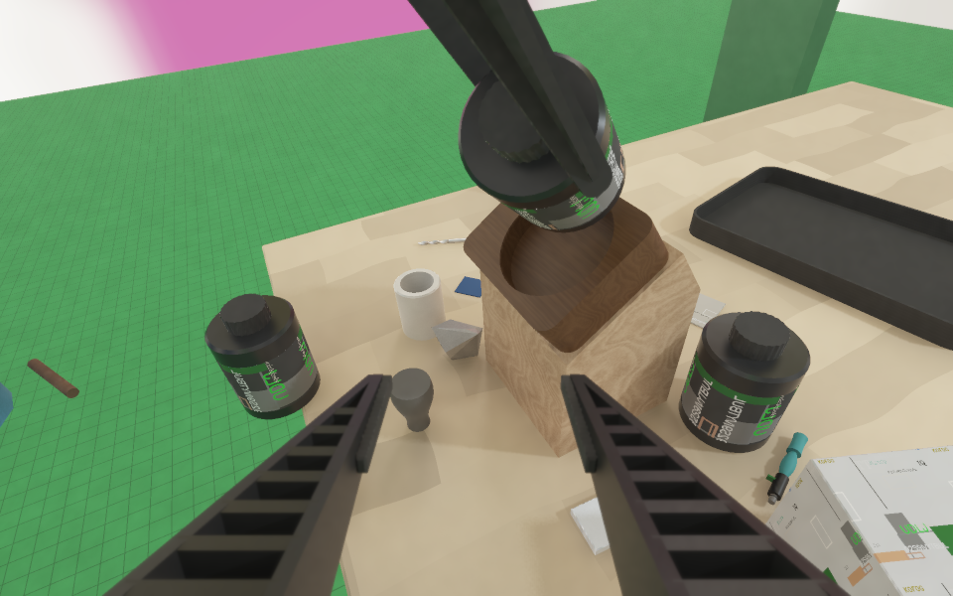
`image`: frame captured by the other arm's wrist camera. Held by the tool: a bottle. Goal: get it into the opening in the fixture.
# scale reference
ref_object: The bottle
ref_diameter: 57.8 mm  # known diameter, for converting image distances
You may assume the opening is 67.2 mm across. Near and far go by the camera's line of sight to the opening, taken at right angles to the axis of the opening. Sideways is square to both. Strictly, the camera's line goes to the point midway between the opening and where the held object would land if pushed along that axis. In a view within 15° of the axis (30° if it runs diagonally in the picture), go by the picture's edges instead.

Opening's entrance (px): (553, 240)
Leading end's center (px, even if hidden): (567, 176)
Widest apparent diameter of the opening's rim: 127 px
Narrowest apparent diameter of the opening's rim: 91 px
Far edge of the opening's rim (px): (529, 205)
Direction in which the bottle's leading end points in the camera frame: [0.39, 0.04, 0.92]
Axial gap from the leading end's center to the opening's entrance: 22.0 mm
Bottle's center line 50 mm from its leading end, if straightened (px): (519, 105)
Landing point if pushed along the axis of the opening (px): (584, 202)
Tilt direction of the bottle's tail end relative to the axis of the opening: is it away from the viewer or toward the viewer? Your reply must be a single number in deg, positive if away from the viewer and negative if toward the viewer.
-27.4
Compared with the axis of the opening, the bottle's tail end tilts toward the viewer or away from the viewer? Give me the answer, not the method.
Toward
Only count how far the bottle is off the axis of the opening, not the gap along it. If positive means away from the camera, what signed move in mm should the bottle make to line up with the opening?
-8.9 mm
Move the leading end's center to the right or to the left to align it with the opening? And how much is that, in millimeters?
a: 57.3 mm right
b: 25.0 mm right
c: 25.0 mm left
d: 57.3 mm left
c
